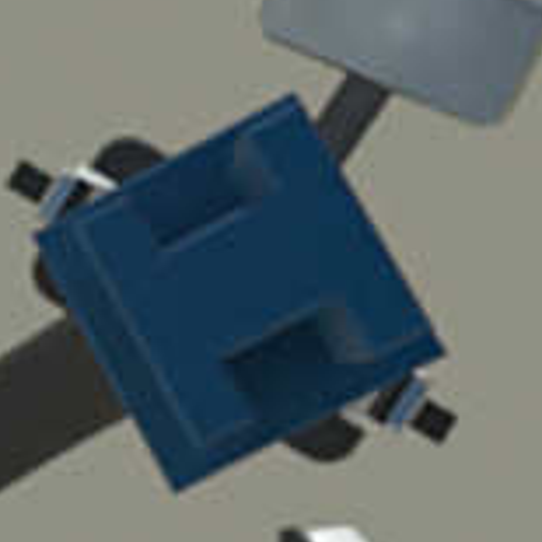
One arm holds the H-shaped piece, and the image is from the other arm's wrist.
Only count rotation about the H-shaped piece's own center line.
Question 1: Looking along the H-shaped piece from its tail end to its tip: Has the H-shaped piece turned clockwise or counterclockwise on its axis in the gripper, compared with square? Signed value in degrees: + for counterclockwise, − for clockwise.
30.1

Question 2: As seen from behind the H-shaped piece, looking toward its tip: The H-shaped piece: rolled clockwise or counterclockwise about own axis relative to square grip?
counterclockwise

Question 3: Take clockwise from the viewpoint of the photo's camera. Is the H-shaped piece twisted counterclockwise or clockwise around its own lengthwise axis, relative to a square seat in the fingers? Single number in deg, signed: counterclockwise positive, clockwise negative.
-30.1
